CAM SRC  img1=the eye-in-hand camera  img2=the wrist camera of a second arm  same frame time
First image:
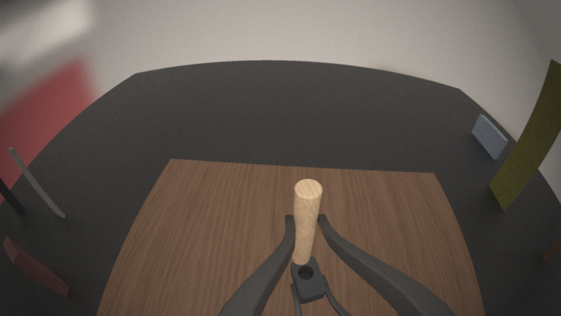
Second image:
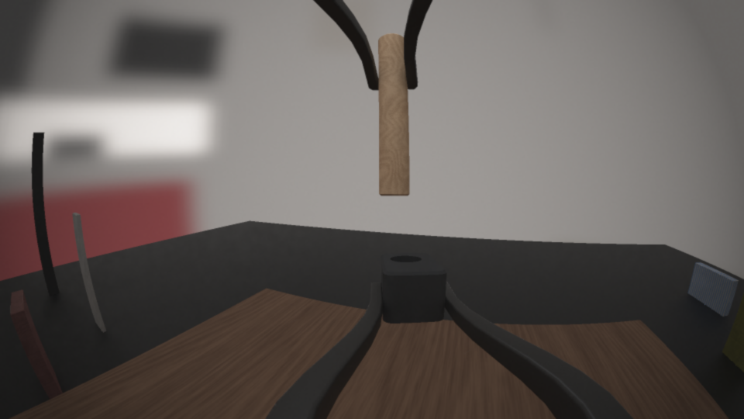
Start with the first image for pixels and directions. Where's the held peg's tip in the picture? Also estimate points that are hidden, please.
x=300, y=257

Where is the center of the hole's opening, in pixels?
x=305, y=272

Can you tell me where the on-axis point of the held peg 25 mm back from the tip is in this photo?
x=302, y=242

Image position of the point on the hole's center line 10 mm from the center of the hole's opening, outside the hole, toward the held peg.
x=306, y=268

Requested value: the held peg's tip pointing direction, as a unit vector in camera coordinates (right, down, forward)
[0.03, 0.80, 0.60]

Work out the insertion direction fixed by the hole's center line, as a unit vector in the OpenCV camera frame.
[0.03, 0.81, 0.59]

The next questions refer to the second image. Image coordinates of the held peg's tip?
x=394, y=195

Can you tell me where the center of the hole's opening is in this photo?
x=405, y=258

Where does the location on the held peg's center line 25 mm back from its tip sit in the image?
x=394, y=140

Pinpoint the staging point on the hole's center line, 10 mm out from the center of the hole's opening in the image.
x=406, y=236

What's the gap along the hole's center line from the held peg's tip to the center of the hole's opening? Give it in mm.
27.9 mm

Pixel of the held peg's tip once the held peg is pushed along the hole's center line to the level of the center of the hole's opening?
x=393, y=257

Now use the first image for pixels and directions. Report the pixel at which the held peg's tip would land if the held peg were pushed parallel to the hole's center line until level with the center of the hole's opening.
x=299, y=270

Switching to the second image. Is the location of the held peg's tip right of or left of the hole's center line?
Left

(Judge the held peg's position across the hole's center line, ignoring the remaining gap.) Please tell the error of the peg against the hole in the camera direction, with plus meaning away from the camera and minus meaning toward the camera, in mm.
+2.9 mm
